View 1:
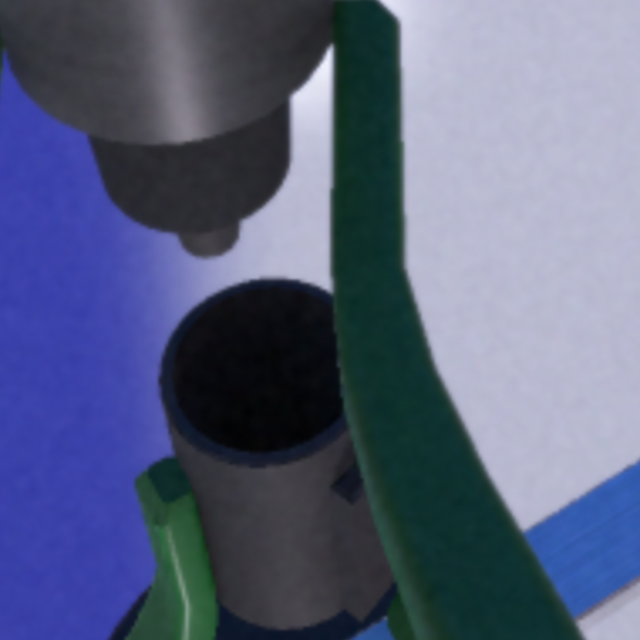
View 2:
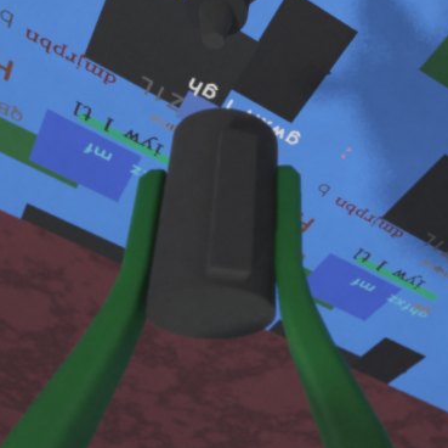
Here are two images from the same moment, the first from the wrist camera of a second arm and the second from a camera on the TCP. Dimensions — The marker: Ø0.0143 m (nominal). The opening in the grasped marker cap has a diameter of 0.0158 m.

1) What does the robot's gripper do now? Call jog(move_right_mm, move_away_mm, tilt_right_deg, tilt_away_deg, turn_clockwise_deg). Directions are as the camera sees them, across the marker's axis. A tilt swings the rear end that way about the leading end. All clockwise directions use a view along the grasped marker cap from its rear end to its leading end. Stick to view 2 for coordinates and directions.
jog(-4.1, -1.4, 0, 0, 0)
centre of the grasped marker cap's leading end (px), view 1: (266, 366)
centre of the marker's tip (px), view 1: (209, 233)
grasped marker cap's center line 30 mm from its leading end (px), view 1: (289, 529)
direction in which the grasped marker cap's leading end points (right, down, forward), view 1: [0.00, -0.70, -0.71]
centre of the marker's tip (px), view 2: (213, 40)
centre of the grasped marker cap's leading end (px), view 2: (226, 142)
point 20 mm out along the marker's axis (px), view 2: (204, 115)
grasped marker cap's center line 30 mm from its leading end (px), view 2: (212, 303)
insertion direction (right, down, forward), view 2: [-0.05, -0.79, 0.61]
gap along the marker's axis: 24 mm
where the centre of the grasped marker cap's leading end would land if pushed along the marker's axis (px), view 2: (233, 48)
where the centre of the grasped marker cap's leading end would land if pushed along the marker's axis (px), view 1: (242, 189)
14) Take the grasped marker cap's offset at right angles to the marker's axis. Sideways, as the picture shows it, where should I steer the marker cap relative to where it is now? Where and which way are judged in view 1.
Further left
